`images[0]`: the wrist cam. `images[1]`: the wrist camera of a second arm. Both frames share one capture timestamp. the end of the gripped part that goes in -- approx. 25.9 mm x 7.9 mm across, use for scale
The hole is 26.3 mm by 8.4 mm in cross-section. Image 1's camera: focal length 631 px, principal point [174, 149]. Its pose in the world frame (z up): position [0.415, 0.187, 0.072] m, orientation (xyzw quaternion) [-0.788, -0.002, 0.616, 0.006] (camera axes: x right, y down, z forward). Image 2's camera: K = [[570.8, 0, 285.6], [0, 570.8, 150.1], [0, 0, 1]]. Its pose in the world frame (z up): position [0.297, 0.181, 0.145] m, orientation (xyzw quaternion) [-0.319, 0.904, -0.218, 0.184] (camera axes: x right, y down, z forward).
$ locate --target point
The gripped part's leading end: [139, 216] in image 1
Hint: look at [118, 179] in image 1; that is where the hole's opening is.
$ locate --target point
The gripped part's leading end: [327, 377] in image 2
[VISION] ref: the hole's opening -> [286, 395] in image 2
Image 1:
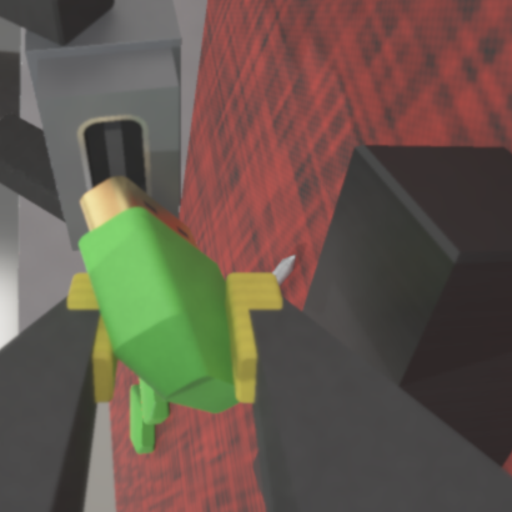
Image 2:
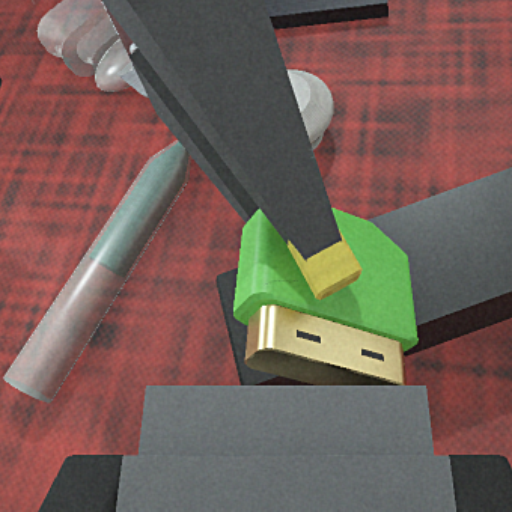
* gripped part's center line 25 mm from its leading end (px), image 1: [198, 362]
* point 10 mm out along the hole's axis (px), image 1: [123, 233]
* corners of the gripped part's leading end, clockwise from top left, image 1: [74, 199], [119, 170], [193, 230], [155, 253]
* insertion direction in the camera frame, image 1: [-0.13, -0.74, 0.66]
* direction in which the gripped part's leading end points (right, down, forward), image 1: [-0.35, -0.73, 0.59]
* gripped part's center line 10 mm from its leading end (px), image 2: [327, 316]
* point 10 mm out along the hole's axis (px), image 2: [286, 324]
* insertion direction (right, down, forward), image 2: [0.00, 0.86, -0.50]
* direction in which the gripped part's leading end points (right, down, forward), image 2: [-0.04, 0.73, -0.68]
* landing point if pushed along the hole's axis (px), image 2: [328, 397]
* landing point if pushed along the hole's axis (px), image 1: [137, 202]
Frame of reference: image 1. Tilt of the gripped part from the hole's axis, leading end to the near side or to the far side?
near side
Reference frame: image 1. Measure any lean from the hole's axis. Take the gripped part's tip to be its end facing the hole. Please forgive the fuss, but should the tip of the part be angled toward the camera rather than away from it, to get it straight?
No
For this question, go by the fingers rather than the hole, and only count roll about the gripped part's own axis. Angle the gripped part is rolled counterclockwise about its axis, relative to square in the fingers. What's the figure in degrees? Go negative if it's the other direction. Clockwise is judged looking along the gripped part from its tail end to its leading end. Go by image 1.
27
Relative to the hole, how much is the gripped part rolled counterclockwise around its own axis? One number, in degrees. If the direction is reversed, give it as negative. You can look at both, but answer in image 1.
28
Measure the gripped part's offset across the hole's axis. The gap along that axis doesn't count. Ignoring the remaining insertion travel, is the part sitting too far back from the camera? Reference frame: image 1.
Yes.
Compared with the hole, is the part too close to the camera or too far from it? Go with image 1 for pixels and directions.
Too far
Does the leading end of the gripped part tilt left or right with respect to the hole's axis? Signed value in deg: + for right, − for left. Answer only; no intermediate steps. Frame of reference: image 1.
-13
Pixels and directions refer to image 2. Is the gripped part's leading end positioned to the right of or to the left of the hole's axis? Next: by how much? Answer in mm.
right, 6.2 mm
